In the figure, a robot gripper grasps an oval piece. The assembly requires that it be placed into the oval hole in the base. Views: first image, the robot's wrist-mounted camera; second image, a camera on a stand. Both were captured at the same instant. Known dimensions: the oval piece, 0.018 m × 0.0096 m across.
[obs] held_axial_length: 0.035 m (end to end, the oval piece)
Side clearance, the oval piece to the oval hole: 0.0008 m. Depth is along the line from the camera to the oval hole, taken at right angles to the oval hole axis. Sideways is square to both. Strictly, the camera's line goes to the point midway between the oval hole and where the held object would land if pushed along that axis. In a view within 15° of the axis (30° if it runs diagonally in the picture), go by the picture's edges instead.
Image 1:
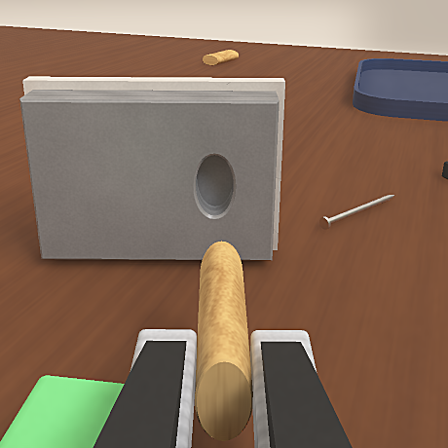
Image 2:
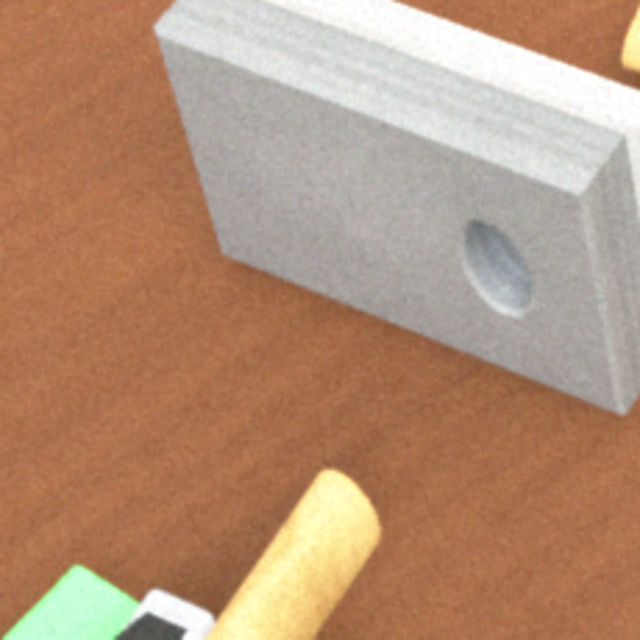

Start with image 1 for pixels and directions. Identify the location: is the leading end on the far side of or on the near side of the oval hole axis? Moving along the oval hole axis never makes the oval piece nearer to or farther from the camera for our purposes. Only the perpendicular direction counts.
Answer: Far side

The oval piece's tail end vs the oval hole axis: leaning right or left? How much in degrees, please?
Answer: Right, 1°

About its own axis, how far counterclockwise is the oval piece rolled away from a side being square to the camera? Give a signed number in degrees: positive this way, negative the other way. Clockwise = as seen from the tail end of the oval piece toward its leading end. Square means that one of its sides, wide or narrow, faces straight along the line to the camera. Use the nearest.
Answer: -1

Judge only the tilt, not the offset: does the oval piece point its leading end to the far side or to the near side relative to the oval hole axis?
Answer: Near side

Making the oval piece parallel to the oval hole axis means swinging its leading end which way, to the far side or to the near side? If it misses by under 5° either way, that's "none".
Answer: none
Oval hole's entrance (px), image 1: [214, 187]
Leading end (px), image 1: [221, 275]
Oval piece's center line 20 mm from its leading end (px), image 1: [222, 338]
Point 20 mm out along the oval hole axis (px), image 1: [212, 218]
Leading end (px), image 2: [349, 507]
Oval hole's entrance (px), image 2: [495, 269]
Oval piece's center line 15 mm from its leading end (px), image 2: [289, 596]
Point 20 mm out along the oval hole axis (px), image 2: [419, 371]
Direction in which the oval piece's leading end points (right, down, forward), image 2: [0.42, -0.66, 0.62]
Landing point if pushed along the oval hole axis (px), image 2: [512, 286]
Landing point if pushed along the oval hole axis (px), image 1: [222, 195]
